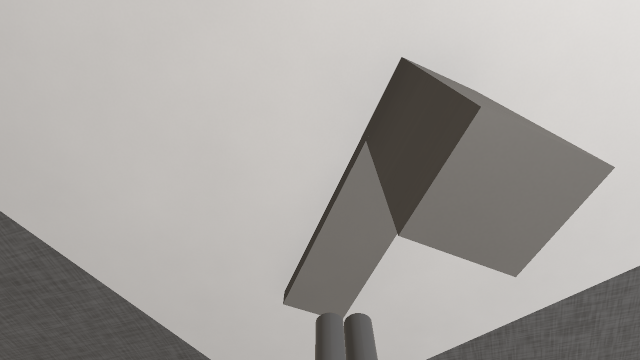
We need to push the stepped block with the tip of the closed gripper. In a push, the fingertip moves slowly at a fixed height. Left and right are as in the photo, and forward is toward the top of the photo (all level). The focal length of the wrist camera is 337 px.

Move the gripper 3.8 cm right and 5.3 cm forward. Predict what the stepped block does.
It slides along with almost no turn.

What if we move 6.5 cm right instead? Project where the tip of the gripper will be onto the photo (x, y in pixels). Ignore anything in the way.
(538, 326)

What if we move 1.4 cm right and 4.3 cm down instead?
(368, 245)
